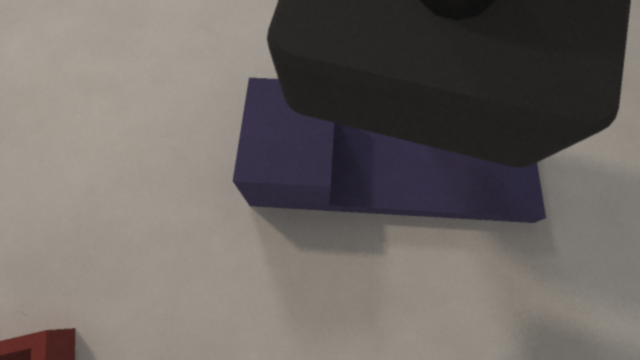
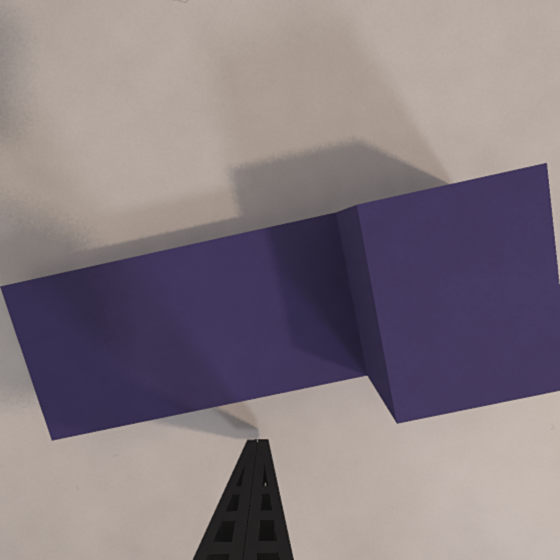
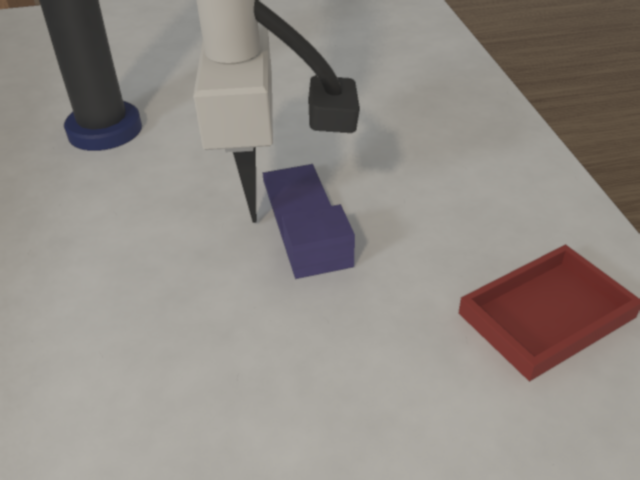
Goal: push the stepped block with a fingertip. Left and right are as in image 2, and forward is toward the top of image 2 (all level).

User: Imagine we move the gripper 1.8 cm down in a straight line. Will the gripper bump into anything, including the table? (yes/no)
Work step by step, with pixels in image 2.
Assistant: Path of the gripper's tip: (258, 444) to (260, 418)
Height above the table: 0.5 cm to -1.3 cm
After 0.6 cm, a finger hits the table at (266, 430).
Answer: yes
